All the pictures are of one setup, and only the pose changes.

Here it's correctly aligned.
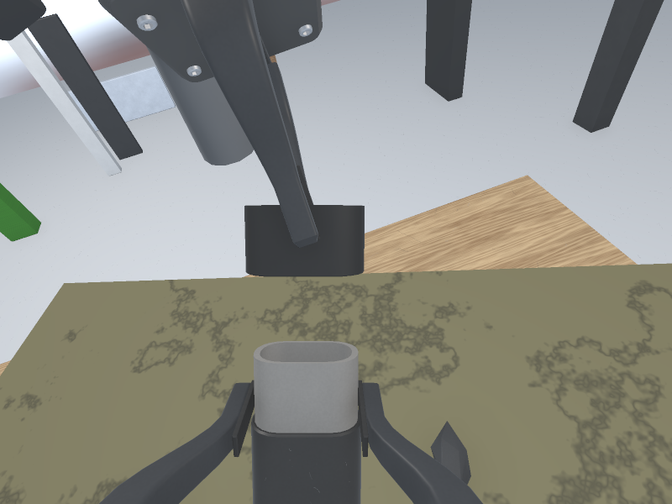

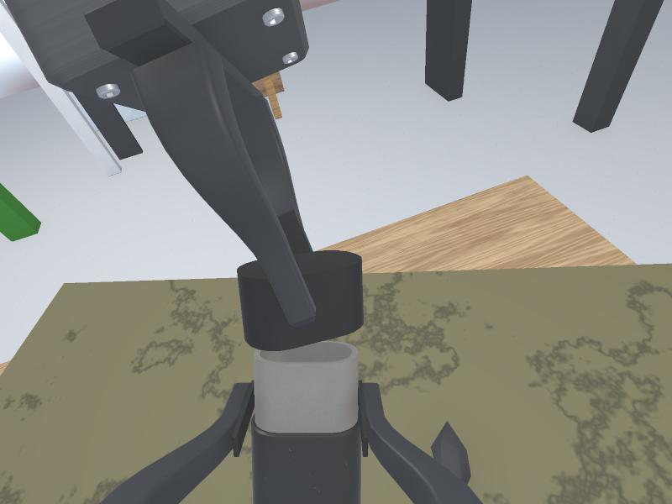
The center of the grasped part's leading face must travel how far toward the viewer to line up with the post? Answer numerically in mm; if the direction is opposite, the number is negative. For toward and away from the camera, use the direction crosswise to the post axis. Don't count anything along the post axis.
-6
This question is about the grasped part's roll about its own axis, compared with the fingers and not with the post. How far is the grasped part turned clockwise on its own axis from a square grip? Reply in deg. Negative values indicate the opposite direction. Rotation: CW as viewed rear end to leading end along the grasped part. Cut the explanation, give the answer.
-25

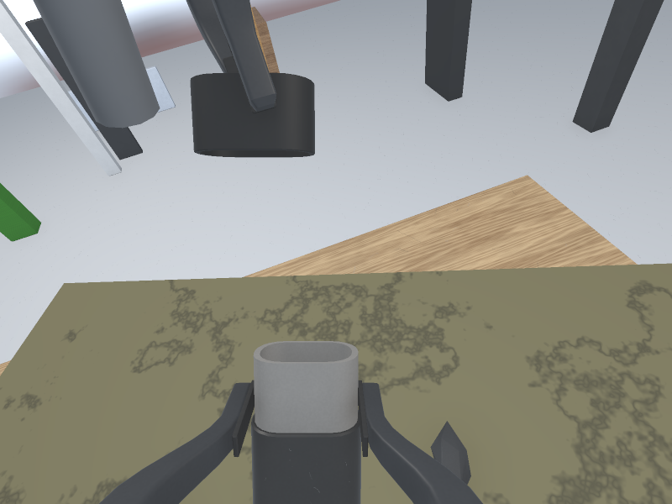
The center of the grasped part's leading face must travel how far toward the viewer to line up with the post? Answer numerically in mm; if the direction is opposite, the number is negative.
5
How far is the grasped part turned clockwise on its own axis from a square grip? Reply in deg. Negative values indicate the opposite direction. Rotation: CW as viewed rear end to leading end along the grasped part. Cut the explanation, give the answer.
17

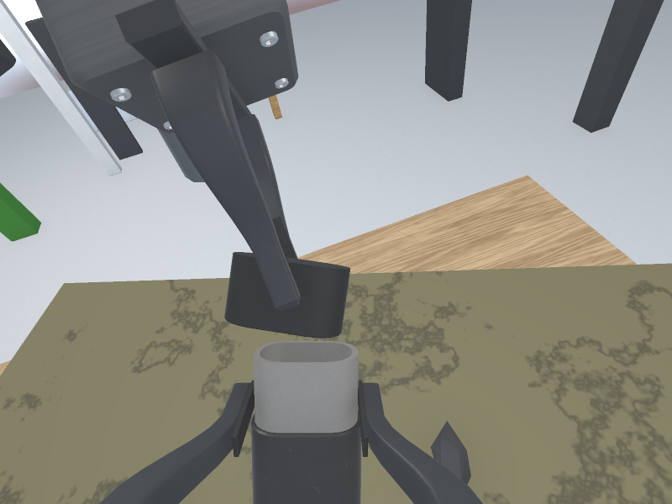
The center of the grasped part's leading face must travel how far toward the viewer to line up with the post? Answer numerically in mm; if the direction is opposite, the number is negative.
-1
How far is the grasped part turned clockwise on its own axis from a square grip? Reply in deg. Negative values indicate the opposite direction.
7

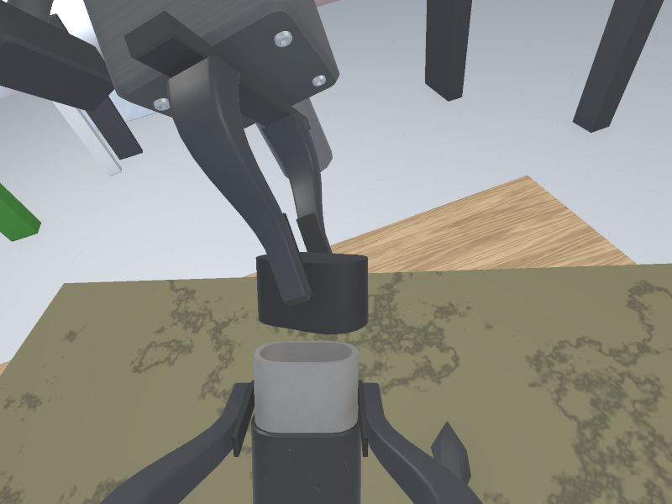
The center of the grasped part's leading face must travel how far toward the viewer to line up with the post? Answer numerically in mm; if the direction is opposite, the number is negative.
1
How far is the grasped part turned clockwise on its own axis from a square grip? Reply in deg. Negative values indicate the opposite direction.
14

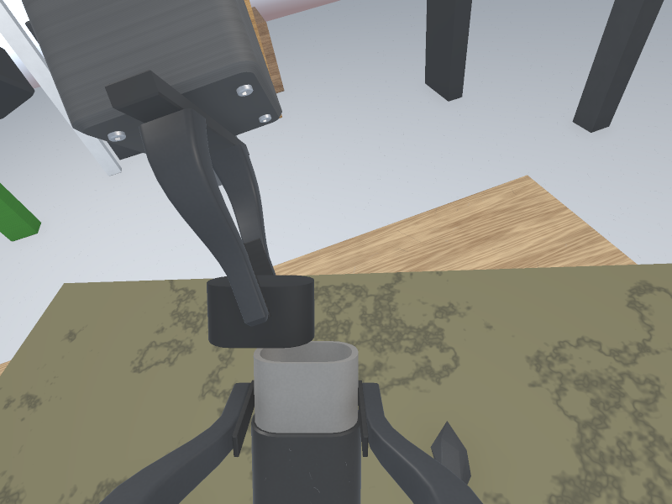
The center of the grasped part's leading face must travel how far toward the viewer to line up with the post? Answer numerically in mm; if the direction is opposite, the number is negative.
15
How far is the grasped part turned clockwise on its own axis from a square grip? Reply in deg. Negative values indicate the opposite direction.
0

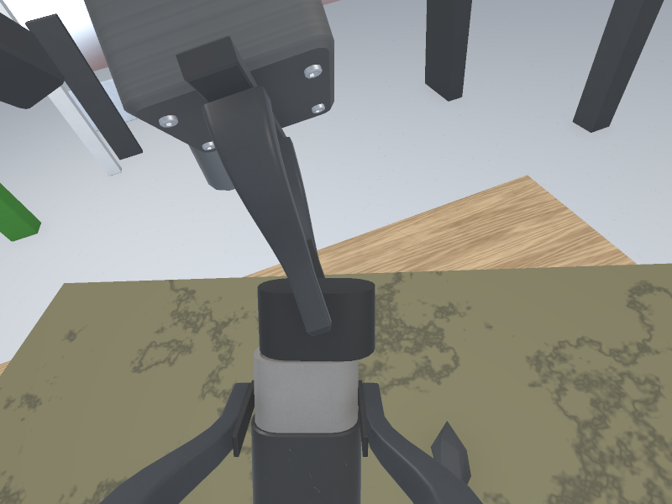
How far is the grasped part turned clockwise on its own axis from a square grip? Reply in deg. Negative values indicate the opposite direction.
3

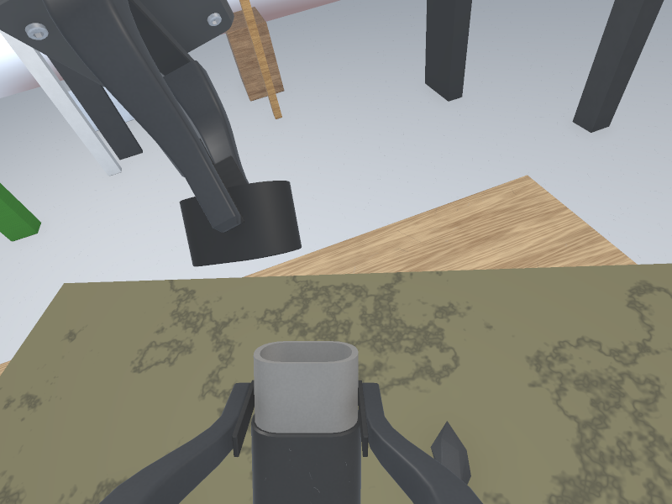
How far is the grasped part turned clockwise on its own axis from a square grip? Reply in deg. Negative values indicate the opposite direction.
30
